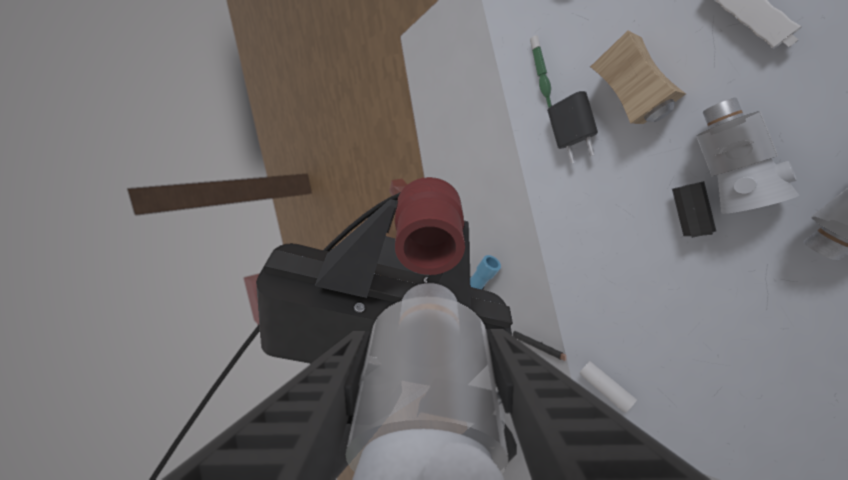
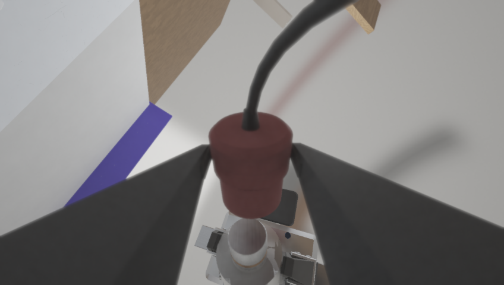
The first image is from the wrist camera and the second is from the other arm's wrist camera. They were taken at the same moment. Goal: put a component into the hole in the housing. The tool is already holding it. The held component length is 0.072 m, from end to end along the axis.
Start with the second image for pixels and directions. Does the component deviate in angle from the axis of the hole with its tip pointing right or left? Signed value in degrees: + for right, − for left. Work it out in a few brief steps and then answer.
Tip at (247, 234)
50 mm back along its center line: (252, 277)
If it were straight, that would be at (249, 281)
The difference has a component of 3.2 px right
At about 1.67 px/mm, that's 3.2 / 1.67 = 1.9 mm
Its back end leans asin(1.9 / 50) = 2° that way, so its tip points left
Answer: -2
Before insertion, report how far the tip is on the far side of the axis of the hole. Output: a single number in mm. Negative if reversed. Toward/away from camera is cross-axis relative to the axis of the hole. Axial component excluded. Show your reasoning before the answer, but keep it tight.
Tip at (247, 234), hole at (251, 192)
Gap along the axis ≈ 18.8 mm
Pushed straight in, it lands at (246, 208)
Its miss has a component of 15.1 px closer to the camera
Scale that way ≈ 2.0 px/mm
Offset = 15.1 / 2.0 = 7.6 mm
Answer: -7.6
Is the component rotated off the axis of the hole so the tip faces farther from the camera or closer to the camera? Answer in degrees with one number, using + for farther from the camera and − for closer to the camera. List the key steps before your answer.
Tip at (247, 234)
50 mm back along its center line: (252, 277)
If it were straight, that would be at (249, 281)
The difference has a component of 3.5 px farther from the camera
At about 1.95 px/mm, that's 3.5 / 1.95 = 1.8 mm
Its back end leans asin(1.8 / 50) = 2° that way, so its tip points closer to the camera
Answer: -2
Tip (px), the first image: (429, 303)
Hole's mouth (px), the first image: (429, 248)
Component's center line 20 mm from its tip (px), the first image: (428, 356)
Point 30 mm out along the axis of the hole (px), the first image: (430, 313)
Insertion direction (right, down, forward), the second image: [-0.01, -0.83, -0.56]
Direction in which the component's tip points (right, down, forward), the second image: [-0.05, -0.81, -0.59]
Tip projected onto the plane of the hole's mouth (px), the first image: (429, 265)
